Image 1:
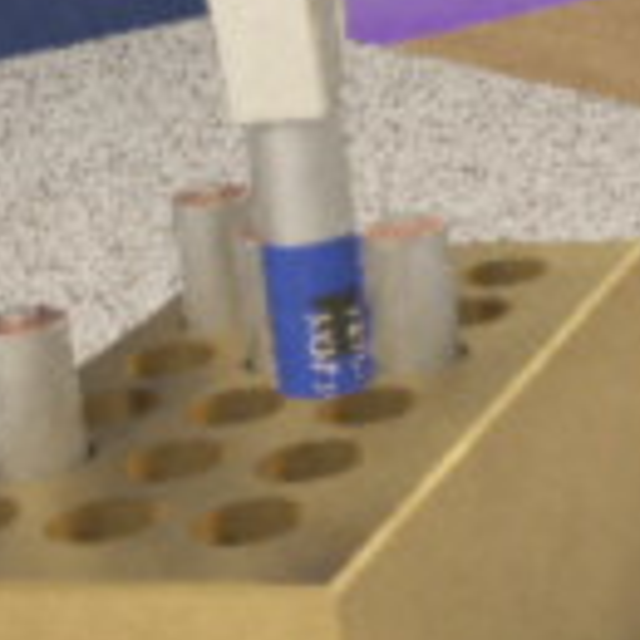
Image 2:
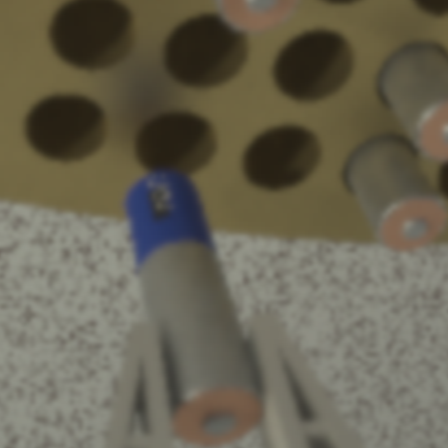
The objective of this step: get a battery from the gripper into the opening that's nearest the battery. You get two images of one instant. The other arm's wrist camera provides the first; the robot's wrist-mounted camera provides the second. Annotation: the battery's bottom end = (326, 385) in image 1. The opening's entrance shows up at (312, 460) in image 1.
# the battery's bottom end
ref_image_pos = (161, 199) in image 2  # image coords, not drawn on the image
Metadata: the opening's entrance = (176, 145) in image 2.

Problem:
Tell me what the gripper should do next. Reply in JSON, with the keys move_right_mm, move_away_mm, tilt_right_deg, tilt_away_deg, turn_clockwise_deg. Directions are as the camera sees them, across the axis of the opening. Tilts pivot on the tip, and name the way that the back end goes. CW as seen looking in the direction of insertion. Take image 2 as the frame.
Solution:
{"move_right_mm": 3.5, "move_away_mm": -2.7, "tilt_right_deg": -2, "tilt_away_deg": 0, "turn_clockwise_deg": 0}
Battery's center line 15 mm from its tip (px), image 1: (309, 251)
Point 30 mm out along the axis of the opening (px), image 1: (278, 198)
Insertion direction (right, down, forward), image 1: [0.08, 0.98, 0.20]
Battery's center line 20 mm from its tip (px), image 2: (183, 286)
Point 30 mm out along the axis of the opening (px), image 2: (203, 269)
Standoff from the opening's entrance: 9 mm
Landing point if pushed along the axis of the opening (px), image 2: (155, 164)
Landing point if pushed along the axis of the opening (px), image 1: (337, 467)
